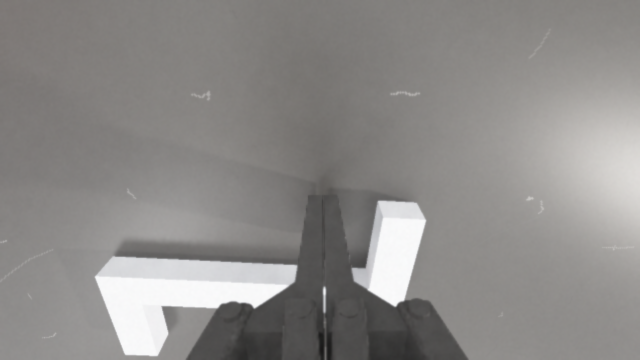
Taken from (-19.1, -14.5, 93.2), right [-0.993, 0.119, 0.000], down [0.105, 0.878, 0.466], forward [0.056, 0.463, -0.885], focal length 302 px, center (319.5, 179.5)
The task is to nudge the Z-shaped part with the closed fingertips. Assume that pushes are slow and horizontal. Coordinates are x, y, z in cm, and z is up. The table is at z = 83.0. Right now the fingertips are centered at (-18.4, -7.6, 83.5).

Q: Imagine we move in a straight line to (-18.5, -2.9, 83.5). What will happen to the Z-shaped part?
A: It slides, and turns clockwise by about 20° (seen from above).

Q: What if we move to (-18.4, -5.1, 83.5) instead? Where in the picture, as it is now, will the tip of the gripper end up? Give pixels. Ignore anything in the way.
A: (330, 268)

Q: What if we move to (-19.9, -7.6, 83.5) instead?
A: (362, 216)
